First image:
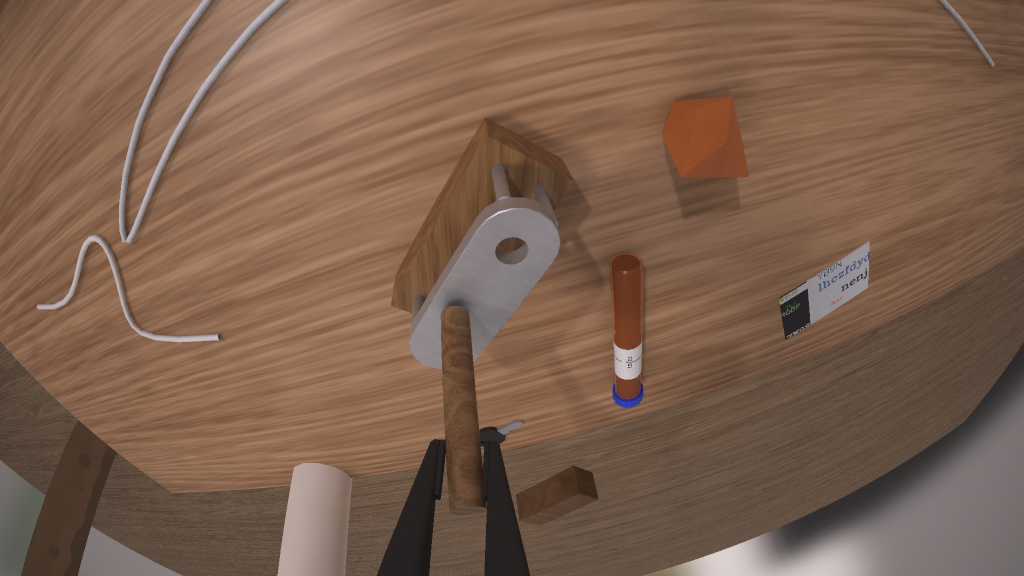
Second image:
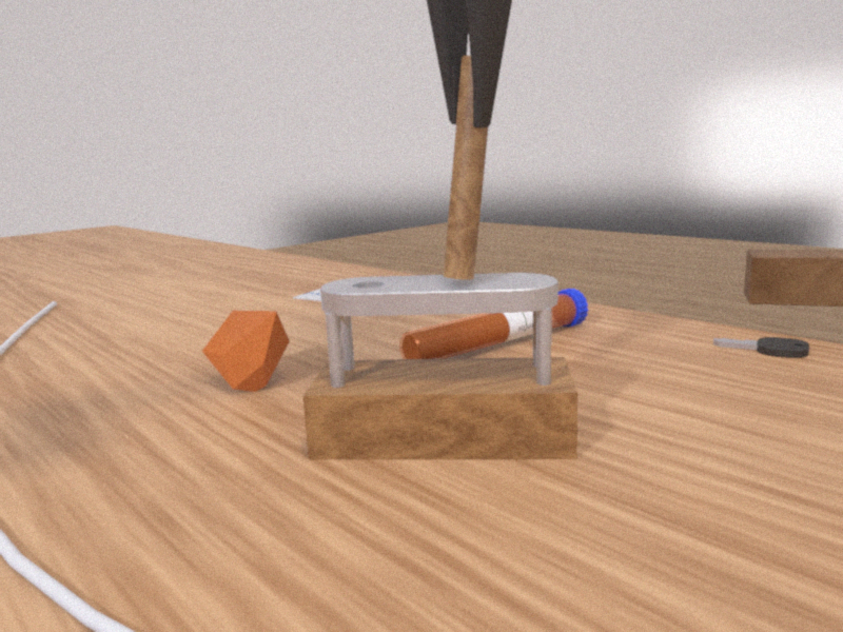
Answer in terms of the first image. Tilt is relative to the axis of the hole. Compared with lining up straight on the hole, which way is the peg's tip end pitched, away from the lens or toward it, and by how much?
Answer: Toward the lens, 8.3°
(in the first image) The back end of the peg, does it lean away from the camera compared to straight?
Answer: Yes
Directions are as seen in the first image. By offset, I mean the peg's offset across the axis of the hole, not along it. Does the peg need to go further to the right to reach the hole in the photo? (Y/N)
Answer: Y
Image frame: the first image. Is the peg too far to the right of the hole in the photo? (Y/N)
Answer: N
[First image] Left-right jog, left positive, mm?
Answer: -21.9 mm
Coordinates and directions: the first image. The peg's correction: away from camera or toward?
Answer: Toward the camera.
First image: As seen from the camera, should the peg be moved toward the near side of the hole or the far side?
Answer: near
